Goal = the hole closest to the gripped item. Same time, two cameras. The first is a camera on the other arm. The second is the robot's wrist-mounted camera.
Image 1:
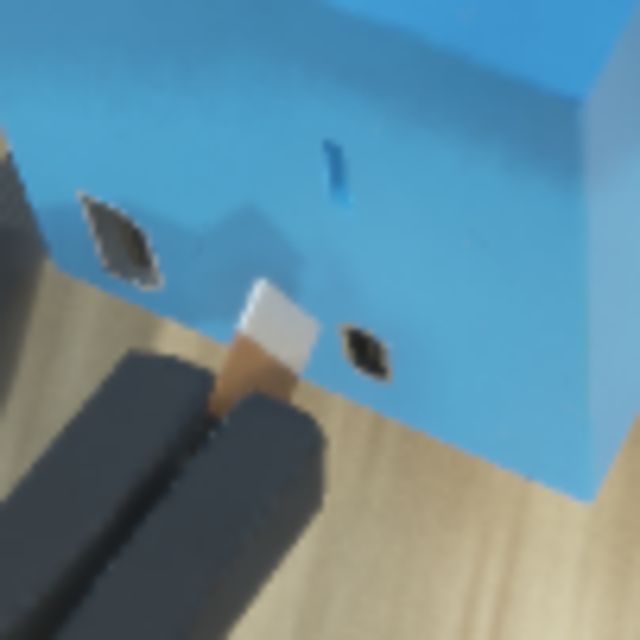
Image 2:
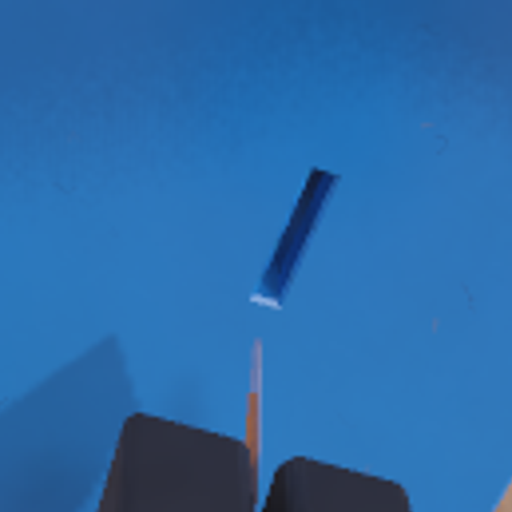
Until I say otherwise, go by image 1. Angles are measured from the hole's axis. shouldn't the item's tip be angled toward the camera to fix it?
no

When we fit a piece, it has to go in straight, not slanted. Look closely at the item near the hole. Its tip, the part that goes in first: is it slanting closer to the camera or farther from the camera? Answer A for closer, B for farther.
A

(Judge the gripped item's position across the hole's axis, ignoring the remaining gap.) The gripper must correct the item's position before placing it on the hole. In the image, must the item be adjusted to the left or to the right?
To the left

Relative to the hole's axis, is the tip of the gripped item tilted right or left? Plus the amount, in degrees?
6° left

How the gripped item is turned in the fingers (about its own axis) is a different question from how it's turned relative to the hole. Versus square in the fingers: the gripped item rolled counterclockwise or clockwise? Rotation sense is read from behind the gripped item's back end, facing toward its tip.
counterclockwise

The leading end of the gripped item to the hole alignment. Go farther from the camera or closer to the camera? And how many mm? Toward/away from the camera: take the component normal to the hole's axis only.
5.0 mm closer

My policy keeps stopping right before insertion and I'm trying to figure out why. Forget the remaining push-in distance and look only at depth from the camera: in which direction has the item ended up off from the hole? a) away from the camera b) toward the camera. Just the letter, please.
a

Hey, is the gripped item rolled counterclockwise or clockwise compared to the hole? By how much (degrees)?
19° counterclockwise

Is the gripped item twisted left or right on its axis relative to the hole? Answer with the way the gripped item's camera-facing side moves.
left
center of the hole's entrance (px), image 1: [334, 175]
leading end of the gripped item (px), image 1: [291, 302]
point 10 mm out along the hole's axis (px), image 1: [268, 292]
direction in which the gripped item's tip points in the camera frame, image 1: [0.36, -0.89, 0.27]
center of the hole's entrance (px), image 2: [294, 239]
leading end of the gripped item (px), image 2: [258, 390]
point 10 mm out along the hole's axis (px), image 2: [282, 343]
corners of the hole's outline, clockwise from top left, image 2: [312, 171], [334, 178], [277, 304], [255, 297]
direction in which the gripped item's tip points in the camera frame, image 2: [0.08, -0.73, 0.68]
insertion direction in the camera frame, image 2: [0.10, -0.60, 0.79]
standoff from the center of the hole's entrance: 8.1 mm
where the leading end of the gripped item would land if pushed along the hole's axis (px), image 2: [268, 305]
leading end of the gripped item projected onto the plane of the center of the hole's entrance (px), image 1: [343, 209]

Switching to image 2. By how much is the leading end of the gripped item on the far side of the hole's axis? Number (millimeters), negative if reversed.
+5.2

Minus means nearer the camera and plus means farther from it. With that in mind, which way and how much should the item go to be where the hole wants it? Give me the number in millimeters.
-5.2 mm
